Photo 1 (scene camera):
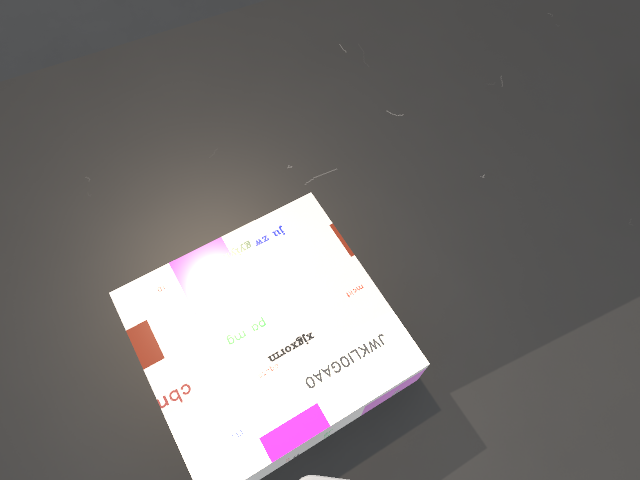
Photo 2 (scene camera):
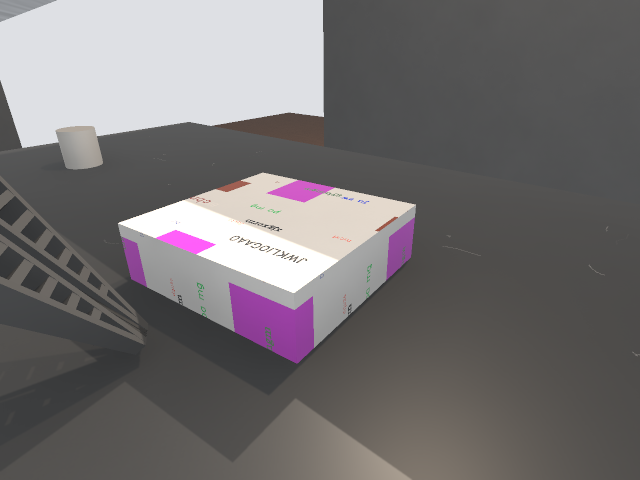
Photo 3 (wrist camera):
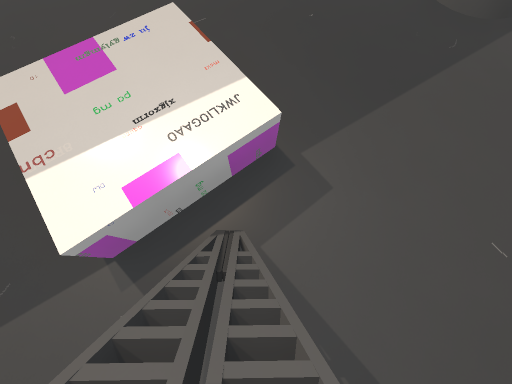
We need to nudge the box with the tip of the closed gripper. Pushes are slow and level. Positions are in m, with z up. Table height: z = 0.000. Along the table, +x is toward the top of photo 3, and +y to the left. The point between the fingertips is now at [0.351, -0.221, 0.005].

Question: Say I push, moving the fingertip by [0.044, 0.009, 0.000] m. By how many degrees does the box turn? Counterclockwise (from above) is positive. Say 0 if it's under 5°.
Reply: 14

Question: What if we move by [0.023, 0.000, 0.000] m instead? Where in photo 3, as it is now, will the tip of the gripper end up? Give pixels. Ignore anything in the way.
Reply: [232, 186]
